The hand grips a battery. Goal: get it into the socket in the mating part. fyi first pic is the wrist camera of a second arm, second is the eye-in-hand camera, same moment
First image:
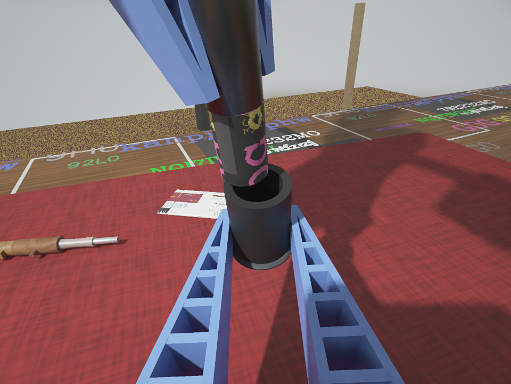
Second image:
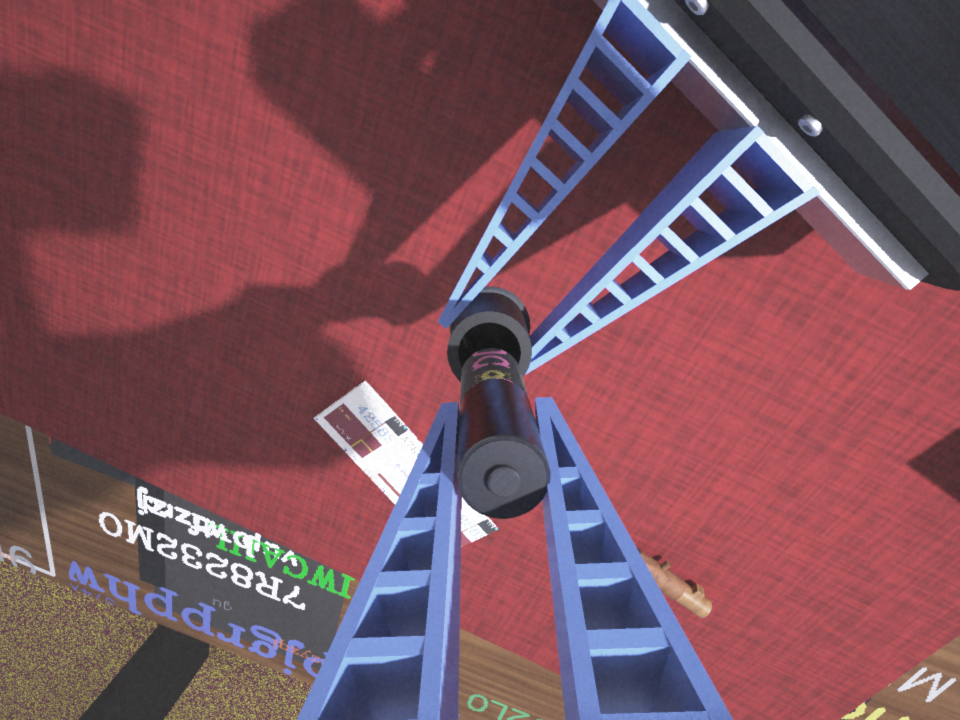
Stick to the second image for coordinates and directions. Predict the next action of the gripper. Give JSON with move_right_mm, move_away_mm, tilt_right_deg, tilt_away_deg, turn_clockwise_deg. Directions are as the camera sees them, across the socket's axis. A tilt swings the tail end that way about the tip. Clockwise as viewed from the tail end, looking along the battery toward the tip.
{"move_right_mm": -0.4, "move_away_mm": -5.2, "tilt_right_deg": -2, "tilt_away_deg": 0, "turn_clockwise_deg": 0}
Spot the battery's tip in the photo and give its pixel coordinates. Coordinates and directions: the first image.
(244, 170)
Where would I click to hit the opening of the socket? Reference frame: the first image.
(257, 183)
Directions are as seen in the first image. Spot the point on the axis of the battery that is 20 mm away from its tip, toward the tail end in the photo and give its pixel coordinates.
(236, 111)
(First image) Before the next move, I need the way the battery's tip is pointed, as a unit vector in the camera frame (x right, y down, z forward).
[0.08, 0.70, 0.71]
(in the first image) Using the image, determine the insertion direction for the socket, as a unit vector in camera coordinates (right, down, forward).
[0.06, 0.72, 0.69]
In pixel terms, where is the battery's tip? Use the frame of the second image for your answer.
(490, 376)
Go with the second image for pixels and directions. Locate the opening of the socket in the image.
(489, 353)
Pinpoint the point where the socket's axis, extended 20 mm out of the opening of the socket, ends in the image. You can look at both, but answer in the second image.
(488, 379)
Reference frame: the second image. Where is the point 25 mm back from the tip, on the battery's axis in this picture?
(495, 416)
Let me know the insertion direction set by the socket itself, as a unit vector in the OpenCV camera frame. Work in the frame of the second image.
[0.02, -0.28, 0.96]
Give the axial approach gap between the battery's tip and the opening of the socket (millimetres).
2.2 mm
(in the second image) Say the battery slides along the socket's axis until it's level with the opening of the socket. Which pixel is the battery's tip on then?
(491, 373)
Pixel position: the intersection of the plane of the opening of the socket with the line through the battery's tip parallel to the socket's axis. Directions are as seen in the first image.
(245, 176)
